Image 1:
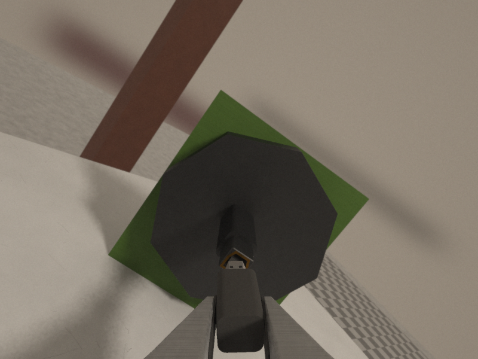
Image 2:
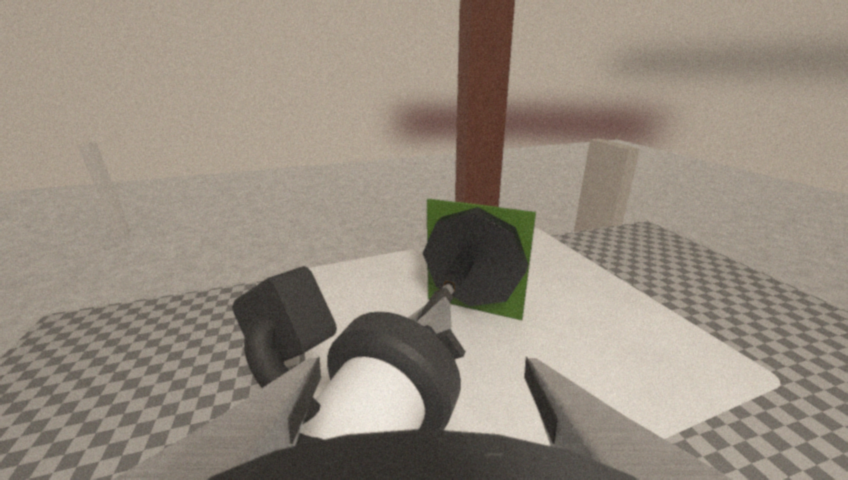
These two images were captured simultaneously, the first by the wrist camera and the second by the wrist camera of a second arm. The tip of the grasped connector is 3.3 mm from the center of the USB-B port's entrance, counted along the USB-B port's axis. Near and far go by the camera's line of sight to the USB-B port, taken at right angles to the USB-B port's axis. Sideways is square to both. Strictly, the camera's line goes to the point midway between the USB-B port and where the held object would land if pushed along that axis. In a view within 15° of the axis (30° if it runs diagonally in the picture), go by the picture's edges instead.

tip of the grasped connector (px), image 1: (235, 269)
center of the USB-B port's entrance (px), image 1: (236, 264)
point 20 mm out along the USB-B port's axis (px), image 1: (235, 290)
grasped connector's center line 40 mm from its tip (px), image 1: (240, 330)
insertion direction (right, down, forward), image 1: [0.00, -0.24, 0.97]
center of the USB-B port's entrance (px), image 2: (449, 285)
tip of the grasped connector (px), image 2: (448, 288)
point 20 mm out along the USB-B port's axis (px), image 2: (441, 298)
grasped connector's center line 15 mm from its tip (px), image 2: (442, 296)
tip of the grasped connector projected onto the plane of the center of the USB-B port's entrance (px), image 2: (449, 286)
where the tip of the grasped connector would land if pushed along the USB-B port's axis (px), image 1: (235, 265)
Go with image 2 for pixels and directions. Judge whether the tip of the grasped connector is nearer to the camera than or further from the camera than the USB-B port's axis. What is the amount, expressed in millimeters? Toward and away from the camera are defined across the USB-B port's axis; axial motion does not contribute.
further, 0.5 mm
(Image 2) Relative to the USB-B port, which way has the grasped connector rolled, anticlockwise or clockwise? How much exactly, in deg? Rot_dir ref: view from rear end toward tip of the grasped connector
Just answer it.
anticlockwise, 36 deg
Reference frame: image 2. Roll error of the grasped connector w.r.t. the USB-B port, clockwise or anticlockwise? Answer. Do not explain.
anticlockwise
